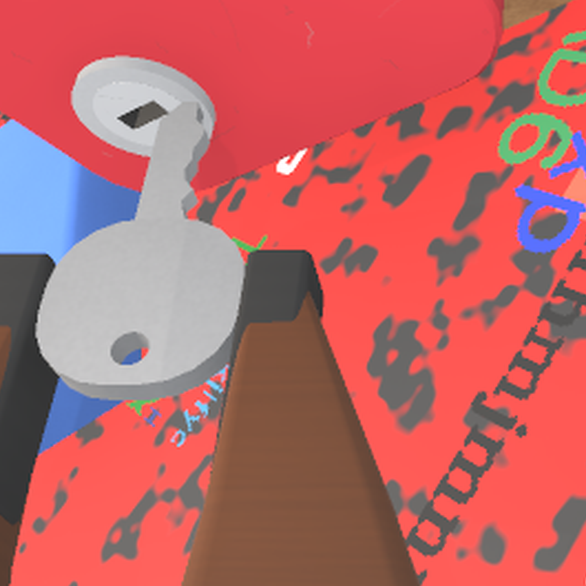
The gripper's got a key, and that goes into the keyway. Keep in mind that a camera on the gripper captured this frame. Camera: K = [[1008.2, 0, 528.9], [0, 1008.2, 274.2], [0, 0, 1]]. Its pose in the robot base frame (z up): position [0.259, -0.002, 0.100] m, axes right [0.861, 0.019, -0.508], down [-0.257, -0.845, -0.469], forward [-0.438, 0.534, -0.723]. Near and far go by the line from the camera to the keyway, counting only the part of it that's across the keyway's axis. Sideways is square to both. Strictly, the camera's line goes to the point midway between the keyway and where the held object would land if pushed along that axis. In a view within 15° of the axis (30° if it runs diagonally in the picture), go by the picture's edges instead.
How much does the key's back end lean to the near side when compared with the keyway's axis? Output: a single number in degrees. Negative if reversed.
3

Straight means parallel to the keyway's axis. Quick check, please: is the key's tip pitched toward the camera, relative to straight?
No

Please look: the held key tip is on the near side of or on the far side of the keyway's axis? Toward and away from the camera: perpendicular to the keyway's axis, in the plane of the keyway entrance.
near side

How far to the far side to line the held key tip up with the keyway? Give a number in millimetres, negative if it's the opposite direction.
7

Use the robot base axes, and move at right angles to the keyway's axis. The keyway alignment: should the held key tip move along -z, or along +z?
+z

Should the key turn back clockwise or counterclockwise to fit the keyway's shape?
counterclockwise

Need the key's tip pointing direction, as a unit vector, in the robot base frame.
[-0.05, 1.00, -0.01]

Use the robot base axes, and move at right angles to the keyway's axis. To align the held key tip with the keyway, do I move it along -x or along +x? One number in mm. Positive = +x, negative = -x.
-9

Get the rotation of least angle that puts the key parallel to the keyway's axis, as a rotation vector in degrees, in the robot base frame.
[1, 0, -3]

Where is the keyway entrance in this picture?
[143, 115]

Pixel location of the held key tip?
[193, 108]

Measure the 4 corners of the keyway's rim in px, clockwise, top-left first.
[116, 117], [153, 99], [170, 113], [133, 130]

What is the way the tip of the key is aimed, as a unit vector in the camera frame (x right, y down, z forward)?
[-0.02, -0.82, 0.57]

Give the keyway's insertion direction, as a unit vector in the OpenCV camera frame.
[0.02, -0.85, 0.53]

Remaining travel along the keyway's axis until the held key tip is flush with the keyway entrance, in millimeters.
2 mm

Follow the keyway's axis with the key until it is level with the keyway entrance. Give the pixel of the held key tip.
[196, 97]

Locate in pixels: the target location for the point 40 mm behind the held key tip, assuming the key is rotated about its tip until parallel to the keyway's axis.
[117, 398]
